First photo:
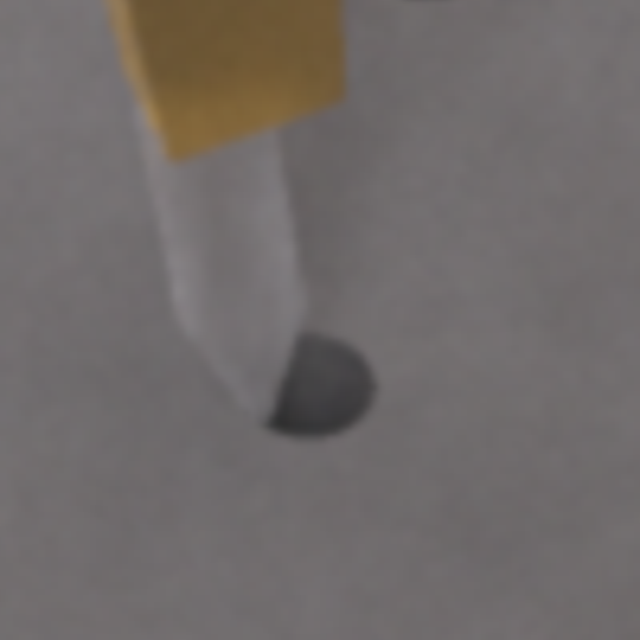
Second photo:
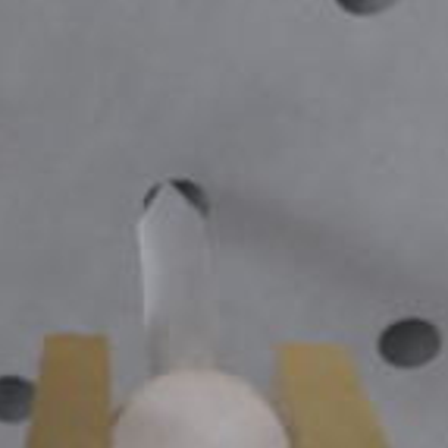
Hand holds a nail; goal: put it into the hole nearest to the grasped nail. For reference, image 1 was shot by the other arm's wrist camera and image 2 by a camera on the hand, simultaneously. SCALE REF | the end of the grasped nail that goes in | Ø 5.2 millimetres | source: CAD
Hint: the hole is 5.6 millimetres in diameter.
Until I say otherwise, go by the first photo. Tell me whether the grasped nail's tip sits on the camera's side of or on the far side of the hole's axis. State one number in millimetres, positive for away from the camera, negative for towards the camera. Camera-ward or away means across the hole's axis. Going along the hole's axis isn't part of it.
-2
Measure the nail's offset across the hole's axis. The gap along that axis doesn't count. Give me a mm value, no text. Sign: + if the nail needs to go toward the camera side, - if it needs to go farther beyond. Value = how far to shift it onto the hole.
-2
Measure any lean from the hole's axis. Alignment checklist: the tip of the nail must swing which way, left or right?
left
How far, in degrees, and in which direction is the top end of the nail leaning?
6° to the left
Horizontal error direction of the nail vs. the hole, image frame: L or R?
L
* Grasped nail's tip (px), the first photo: (262, 414)
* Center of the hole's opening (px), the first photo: (307, 385)
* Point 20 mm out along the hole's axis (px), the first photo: (303, 53)
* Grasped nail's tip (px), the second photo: (166, 185)
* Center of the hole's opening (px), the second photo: (176, 207)
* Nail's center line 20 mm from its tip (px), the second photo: (180, 308)
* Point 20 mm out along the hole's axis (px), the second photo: (200, 360)
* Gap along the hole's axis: 0 mm
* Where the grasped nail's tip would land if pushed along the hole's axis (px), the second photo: (166, 183)
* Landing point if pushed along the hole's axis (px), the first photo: (262, 417)
